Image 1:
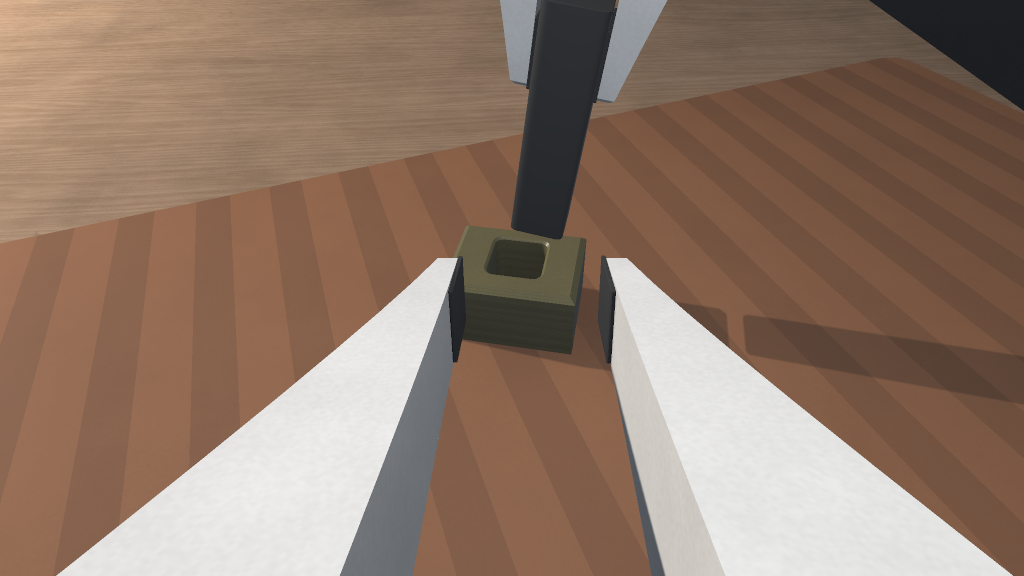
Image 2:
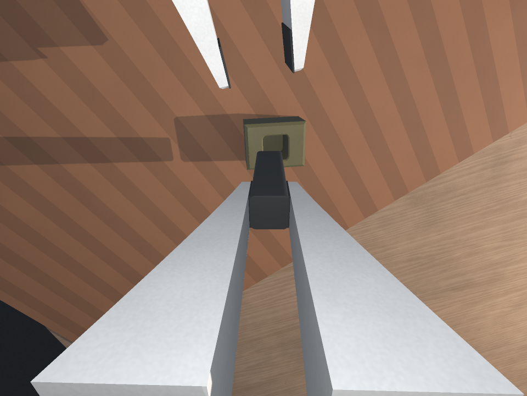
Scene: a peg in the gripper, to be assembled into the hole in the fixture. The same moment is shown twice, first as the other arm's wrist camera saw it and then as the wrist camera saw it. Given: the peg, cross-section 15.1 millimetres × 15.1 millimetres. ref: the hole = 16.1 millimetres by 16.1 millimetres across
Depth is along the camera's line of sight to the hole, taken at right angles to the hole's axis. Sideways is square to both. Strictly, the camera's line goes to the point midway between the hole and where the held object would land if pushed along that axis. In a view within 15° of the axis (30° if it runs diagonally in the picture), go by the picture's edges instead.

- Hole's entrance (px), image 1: [517, 256]
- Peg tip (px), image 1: [540, 218]
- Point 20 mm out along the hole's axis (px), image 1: [516, 201]
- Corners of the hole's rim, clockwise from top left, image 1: [496, 236], [548, 242], [540, 278], [484, 271]
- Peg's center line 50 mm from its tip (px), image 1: [571, 48]
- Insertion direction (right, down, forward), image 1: [0.02, 0.72, 0.69]
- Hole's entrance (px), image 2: [275, 148]
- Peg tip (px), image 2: [269, 163]
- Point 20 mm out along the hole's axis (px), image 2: [281, 157]
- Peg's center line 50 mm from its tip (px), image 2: [269, 199]
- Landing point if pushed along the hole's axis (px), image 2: [267, 158]
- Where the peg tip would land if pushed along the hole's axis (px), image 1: [539, 245]
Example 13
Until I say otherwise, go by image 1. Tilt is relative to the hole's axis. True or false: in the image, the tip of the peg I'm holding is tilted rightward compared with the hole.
False
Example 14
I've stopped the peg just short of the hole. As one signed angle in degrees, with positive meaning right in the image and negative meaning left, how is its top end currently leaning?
7.4°
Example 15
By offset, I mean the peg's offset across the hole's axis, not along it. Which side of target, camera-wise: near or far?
Far.
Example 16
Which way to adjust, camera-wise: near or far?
Near.
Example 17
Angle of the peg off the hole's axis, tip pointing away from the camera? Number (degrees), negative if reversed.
1.3
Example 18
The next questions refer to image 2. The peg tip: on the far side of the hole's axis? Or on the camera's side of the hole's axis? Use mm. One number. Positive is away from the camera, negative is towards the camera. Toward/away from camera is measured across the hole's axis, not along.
3.3
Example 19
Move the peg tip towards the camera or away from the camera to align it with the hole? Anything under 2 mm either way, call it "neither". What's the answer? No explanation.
Towards
